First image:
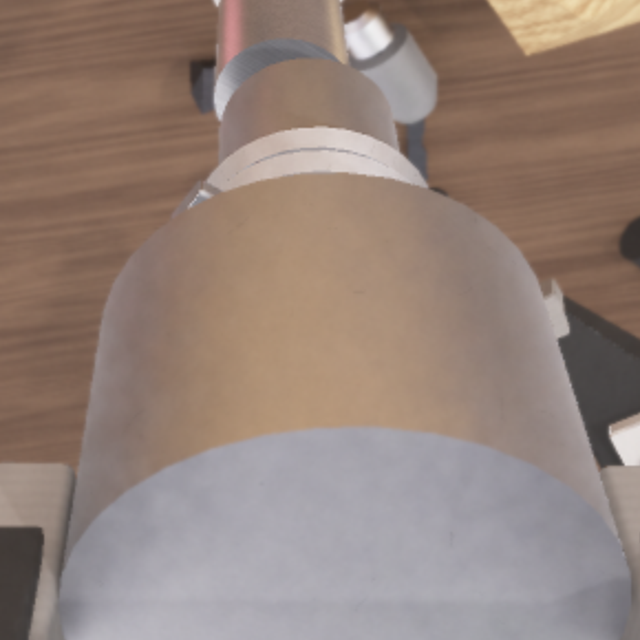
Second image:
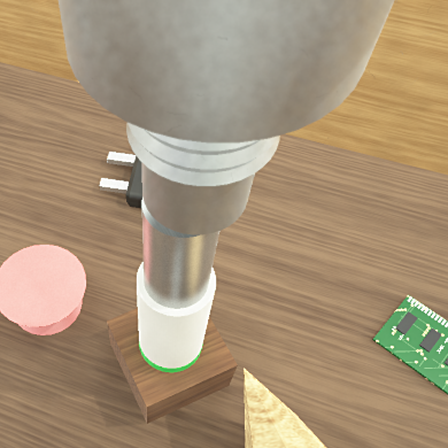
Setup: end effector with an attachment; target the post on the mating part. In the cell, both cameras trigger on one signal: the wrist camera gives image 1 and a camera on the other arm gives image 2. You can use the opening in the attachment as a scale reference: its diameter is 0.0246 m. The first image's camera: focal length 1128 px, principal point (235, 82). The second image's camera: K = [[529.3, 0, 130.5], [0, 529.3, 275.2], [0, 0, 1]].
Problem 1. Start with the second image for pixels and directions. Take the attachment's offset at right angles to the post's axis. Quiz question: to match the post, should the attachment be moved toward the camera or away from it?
Away from it

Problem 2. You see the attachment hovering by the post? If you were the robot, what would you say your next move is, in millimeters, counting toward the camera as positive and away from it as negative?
-2.2 mm

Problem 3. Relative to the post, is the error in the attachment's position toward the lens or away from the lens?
Toward the lens

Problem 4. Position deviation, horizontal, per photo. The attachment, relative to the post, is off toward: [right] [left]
Right

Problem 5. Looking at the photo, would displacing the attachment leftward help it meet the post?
Yes

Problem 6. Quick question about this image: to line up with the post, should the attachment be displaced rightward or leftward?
It should be displaced leftward.
